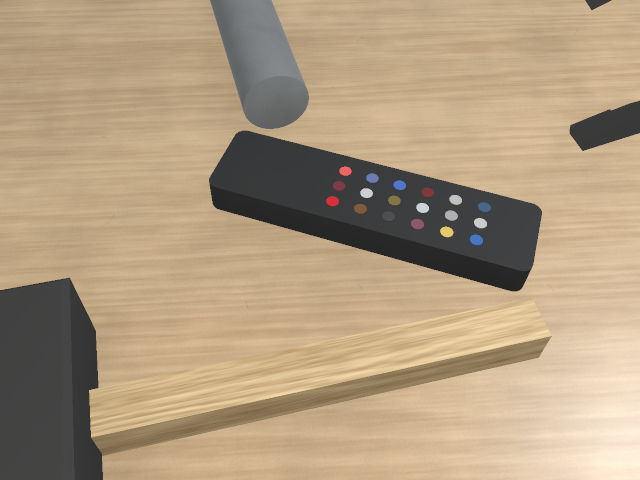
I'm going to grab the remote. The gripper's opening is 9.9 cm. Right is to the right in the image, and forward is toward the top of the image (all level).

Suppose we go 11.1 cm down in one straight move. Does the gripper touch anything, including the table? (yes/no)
yes
